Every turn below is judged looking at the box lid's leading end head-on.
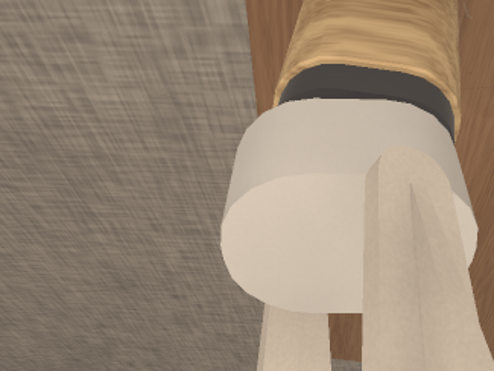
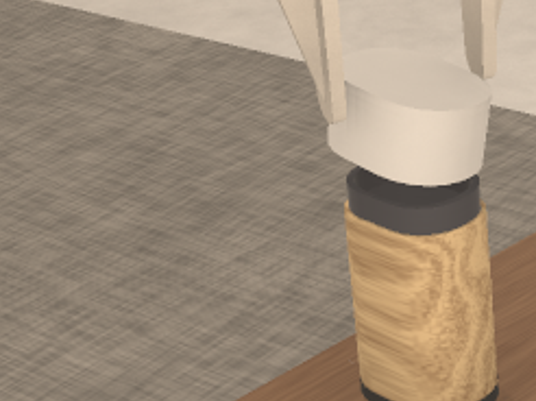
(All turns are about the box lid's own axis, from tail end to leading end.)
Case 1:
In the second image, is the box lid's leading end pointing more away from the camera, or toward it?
away
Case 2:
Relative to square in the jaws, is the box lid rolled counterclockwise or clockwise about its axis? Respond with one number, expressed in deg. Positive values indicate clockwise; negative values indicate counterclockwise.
25
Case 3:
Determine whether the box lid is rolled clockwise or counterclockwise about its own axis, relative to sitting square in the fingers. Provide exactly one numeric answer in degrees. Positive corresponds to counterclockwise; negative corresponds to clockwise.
-25
